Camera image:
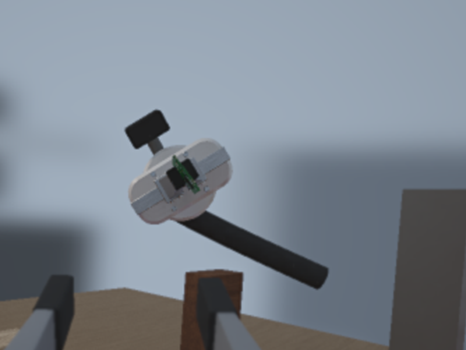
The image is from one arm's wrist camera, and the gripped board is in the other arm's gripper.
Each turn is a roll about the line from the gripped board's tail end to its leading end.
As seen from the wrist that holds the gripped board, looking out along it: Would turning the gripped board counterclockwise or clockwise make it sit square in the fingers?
Counterclockwise
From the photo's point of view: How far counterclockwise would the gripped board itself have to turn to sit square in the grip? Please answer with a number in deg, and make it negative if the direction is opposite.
-6
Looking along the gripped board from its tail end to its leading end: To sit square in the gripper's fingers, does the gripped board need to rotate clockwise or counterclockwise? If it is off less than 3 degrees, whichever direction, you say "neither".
Counterclockwise
